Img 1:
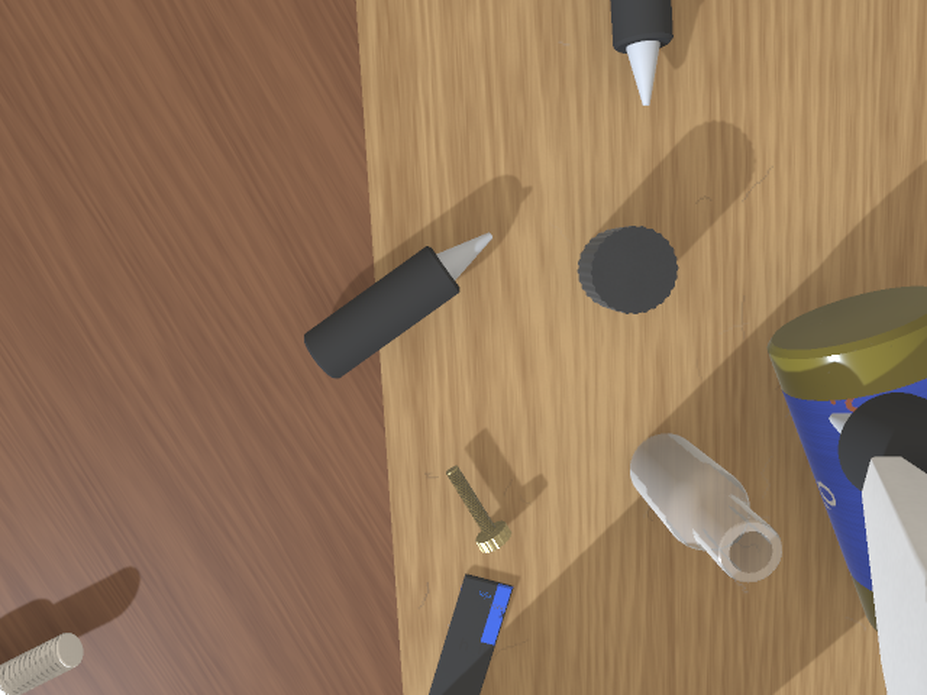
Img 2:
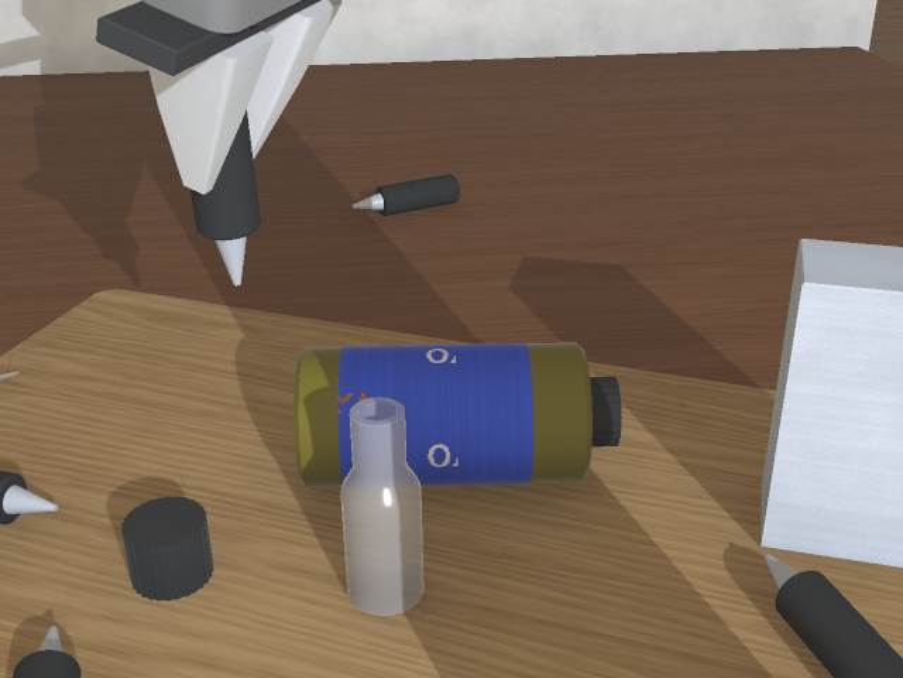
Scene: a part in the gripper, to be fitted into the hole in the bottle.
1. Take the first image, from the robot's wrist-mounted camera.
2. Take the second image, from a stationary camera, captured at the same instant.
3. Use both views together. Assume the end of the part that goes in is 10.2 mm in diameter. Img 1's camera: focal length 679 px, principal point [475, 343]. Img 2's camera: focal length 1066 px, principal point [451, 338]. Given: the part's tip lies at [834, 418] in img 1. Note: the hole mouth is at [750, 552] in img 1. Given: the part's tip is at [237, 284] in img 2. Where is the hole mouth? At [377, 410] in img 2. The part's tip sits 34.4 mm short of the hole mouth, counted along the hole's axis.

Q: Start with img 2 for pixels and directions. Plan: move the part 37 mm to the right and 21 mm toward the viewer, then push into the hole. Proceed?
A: No. Tilt the part's back end 3° away from the viewer, pivoting on its tip. Then make that move, and push it straight in.
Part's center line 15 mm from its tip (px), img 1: [880, 439]
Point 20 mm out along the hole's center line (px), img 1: [791, 591]
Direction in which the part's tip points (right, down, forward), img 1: [0.01, -0.13, 0.99]
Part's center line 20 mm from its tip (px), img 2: [228, 220]
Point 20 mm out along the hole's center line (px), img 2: [374, 350]
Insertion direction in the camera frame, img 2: [0.01, 0.89, 0.46]
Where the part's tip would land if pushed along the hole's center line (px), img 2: [248, 386]
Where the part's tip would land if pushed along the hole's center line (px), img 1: [753, 384]
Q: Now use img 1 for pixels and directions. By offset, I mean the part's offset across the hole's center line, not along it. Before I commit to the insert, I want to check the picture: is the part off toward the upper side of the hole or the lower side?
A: It's off toward the upper side in the picture.
